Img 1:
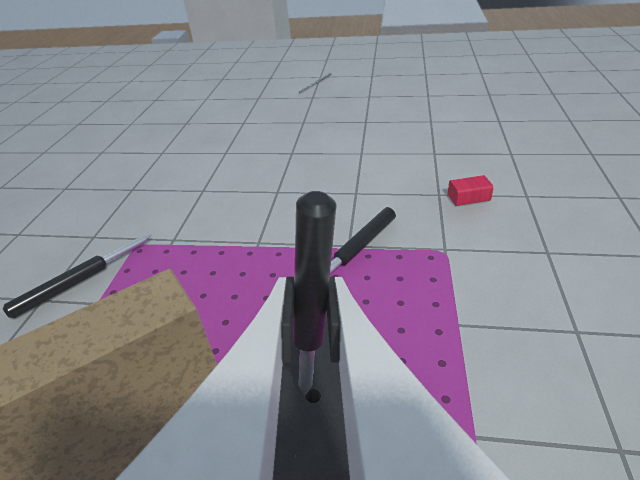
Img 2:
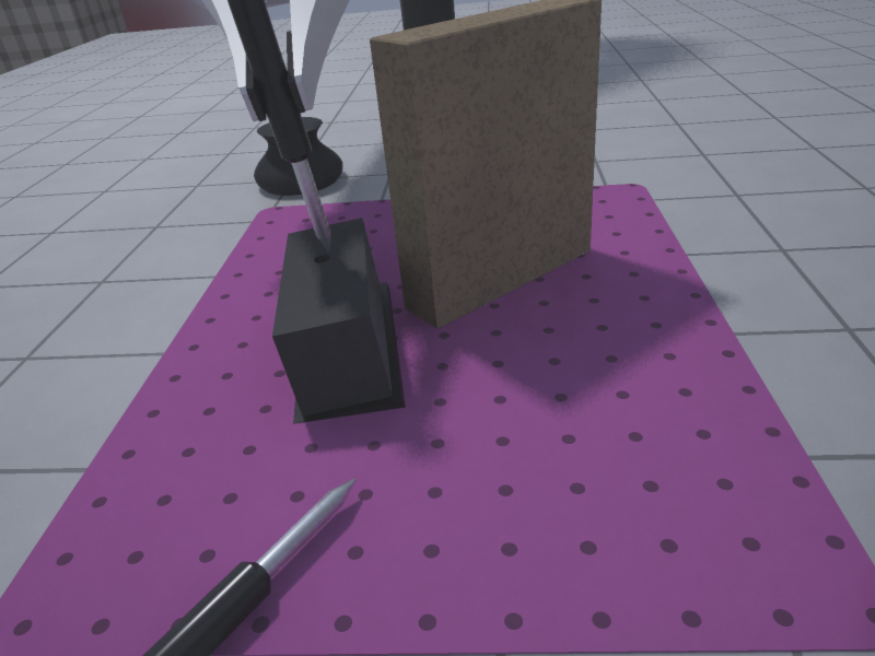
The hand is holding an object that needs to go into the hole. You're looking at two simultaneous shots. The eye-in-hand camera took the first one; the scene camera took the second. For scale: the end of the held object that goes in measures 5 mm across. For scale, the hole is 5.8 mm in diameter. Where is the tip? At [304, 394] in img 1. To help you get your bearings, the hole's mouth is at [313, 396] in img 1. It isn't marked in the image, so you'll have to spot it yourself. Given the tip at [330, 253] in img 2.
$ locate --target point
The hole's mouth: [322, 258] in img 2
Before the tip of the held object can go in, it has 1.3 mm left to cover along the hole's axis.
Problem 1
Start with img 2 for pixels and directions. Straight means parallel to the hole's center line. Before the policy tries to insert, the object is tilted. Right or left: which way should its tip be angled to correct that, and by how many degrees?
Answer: Left, 2 degrees

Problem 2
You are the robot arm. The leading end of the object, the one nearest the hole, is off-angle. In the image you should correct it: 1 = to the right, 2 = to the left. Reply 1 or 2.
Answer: 2

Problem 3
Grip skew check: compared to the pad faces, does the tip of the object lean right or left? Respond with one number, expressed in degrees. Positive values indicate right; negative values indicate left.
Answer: 2

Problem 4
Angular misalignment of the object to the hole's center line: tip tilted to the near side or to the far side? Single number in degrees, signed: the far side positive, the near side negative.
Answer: -3

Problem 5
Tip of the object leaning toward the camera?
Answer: Yes

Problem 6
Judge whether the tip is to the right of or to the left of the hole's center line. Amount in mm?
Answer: right, 3.1 mm
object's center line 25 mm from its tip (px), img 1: [307, 356]
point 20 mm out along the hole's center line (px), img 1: [313, 364]
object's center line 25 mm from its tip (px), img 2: [307, 184]
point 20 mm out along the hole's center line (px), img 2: [305, 204]
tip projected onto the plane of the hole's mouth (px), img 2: [331, 256]
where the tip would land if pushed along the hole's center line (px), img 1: [304, 396]

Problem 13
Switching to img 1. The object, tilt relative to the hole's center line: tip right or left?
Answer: left

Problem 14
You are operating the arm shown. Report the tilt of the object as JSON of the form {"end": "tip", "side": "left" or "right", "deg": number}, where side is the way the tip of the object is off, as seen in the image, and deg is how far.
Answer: {"end": "tip", "side": "left", "deg": 2}
